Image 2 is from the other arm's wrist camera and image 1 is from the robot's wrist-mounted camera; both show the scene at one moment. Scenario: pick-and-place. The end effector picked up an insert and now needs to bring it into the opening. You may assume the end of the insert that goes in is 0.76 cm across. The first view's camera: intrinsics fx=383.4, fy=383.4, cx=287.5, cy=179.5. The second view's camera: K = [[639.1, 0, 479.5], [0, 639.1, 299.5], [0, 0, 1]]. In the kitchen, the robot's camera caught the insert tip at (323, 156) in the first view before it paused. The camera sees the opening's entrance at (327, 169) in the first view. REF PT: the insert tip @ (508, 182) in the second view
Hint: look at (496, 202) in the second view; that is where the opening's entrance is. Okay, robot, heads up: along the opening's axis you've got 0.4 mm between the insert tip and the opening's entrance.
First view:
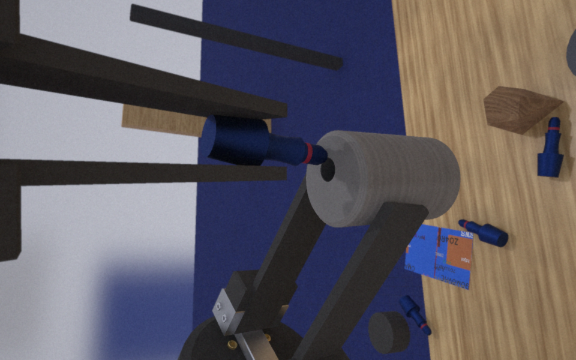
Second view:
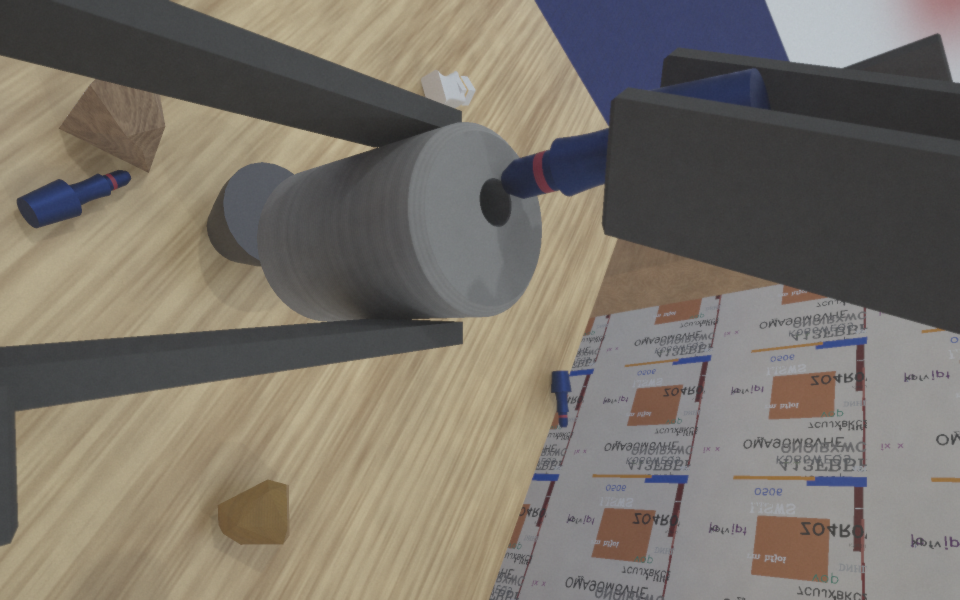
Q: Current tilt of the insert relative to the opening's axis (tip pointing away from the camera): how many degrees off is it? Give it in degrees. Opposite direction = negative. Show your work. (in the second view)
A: If it were straight, the insert would be seen about 52° from end-on
It's seen about 58° from end-on
Its back end leans 58 - 52 = 6° farther from the camera, so its tip points closer to the camera
=> -6
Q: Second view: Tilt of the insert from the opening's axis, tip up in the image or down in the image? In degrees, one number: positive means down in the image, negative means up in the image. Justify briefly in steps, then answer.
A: Tip at (508, 182)
10 mm back along its center line: (553, 170)
If it were straight, that would be at (550, 173)
The difference has a component of 2.3 px up in the image
At about 5.6 px/mm, that's 2.3 / 5.6 = 0.4 mm
Its back end leans asin(0.4 / 10) = 2° that way, so its tip points down in the image
=> 2
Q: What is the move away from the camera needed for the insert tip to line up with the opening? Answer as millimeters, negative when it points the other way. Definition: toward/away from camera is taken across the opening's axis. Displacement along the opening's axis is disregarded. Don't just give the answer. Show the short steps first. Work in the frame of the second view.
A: The second view: tip at (508, 182), opening at (496, 202)
The first view: tip at (323, 156), opening at (327, 169)
Let g be the gap along the axis, d the offset away from the second view's camera, and s the offset downward in the second view
s ≈ -3.3 mm
In the second view it looks 3.0 mm out along the axis: 0.77 g + 0.64 d + 0.01 s = 3.0
In the first view it looks -5.0 mm across the axis (down is positive): -0.95 d + 0.3 s = -5.0
Solving: g = 0.4 mm, d = 4.2 mm
=> -4.2
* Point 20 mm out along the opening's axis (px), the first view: (281, 169)
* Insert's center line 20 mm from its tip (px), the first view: (278, 148)
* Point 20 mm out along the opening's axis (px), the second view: (586, 185)
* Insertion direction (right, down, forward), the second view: [-0.74, 0.04, 0.67]
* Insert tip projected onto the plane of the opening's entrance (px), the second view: (506, 182)
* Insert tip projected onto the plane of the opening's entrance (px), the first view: (324, 156)
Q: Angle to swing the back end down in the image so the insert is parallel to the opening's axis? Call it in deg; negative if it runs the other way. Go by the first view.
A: 7
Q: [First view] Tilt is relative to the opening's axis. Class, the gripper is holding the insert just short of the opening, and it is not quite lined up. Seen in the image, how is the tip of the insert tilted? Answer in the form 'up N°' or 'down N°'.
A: down 7°
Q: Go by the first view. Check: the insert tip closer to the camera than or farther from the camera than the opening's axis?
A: Farther
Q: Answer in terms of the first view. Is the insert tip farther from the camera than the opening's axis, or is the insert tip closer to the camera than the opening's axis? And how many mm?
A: 2.0 mm farther
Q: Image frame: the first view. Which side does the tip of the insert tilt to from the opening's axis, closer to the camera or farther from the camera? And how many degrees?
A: 1° closer
